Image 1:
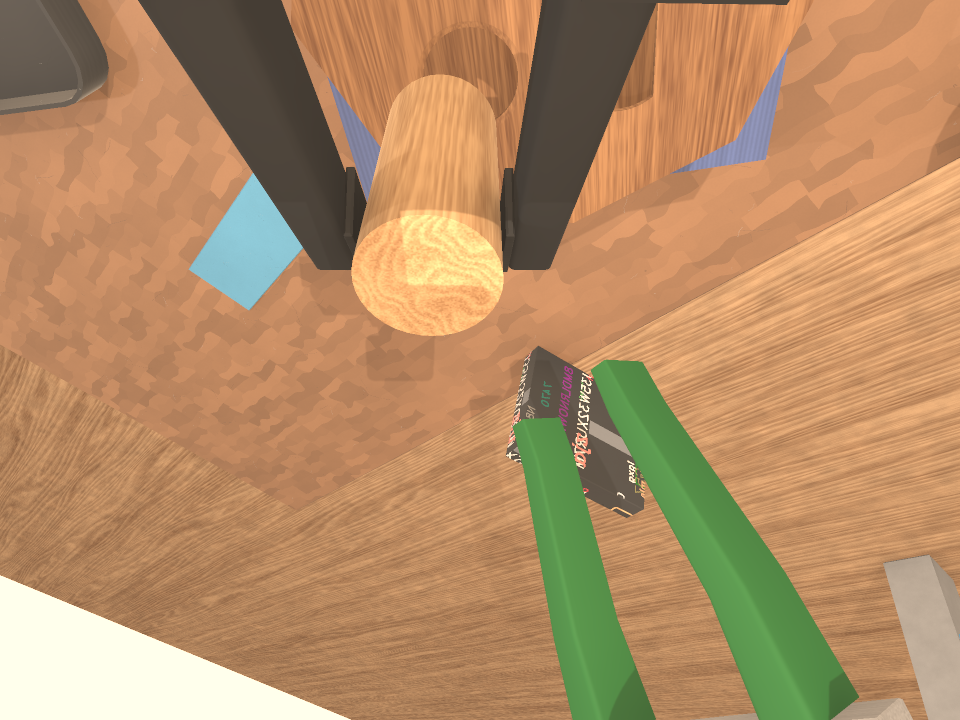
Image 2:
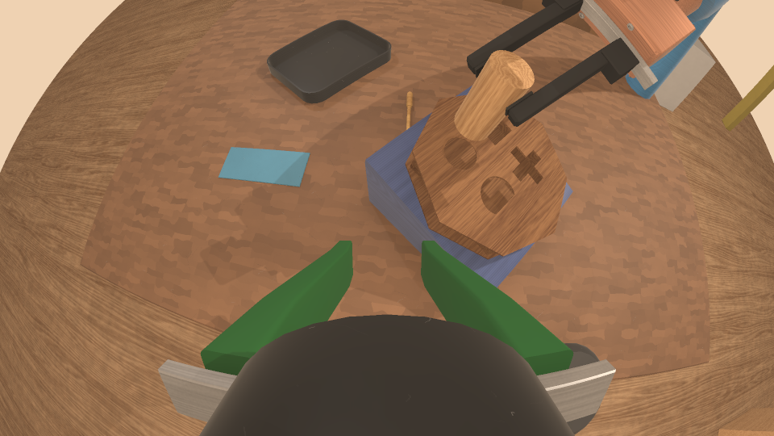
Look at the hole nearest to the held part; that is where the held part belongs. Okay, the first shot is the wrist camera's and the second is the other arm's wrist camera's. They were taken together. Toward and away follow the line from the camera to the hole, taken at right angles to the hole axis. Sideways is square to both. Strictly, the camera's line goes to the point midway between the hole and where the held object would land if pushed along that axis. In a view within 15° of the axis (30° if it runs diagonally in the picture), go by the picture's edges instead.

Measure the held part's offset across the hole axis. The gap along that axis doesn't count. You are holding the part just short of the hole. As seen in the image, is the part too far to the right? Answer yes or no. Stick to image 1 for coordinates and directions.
No
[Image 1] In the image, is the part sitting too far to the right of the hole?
No
